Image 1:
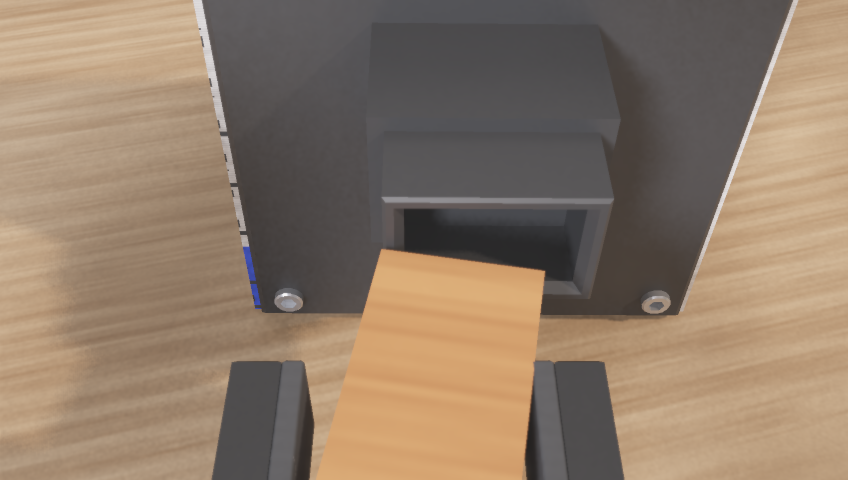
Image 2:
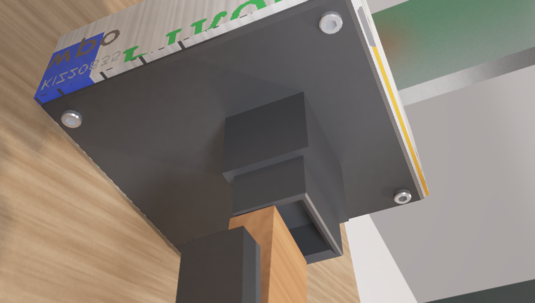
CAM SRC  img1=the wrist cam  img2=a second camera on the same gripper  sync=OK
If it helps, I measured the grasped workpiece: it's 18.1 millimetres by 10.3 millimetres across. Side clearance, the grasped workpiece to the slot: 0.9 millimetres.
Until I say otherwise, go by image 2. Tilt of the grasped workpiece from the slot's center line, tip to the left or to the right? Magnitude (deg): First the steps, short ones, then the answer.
Tip at [269, 238]
10 mm back along its center line: [267, 273]
If it were straight, that would be at [270, 278]
The difference has a component of 2.8 px to the left
At about 4.87 px/mm, that's 2.8 / 4.87 = 0.6 mm
Its rear end leans asin(0.6 / 10) = 3° that way, so its tip points to the right
Answer: right, 3°
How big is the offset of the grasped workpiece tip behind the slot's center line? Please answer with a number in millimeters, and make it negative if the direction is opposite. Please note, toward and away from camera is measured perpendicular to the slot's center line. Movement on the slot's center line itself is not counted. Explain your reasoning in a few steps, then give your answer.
Image 2: tip at [269, 238], slot at [290, 236]
Image 1: tip at [461, 285], slot at [492, 253]
Let g be the gap along the axis, d the offset away from image 2's camera, and s the offset to the right in image 2
s ≈ -4.6 mm
In image 2 it looks 0.2 mm out along the axis: 0.81 g + 0.59 d + 0.01 s = 0.2
In image 1 it looks -3.8 mm across the axis (right is positive): 0.88 d + 0.48 s = -3.8
Solving: g = 1.6 mm, d = -1.8 mm
Answer: -1.8
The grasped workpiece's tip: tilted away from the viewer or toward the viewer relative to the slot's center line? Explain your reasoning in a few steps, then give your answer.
If it were straight, the grasped workpiece would be seen about 54° from end-on
It's seen about 45° from end-on
Its rear end leans 54 - 45 = 9° toward the viewer, so its tip points away from the viewer
Answer: away
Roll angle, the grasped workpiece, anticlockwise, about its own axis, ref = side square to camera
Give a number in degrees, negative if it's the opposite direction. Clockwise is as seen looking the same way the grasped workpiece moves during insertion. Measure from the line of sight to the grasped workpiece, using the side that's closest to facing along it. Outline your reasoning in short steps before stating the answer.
Across its tip, its midline runs from [251, 243] to [288, 233]
Square to the camera, that would run from [249, 237] to [289, 240]
So it's rolled about 27° anticlockwise
Answer: +27
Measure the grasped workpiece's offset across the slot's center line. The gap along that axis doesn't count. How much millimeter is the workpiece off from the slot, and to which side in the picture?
4.6 mm to the left
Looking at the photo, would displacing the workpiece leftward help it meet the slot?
No
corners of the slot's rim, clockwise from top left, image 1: [403, 215], [589, 216], [573, 288], [404, 287]
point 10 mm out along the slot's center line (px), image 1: [497, 324]
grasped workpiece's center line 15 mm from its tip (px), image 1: [440, 395]
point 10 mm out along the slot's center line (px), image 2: [292, 275]
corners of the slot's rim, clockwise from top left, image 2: [246, 218], [299, 203], [330, 253], [282, 265]
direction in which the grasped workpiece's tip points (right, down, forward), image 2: [0.06, -0.58, 0.81]
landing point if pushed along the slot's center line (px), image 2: [269, 232]
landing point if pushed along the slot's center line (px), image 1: [460, 274]
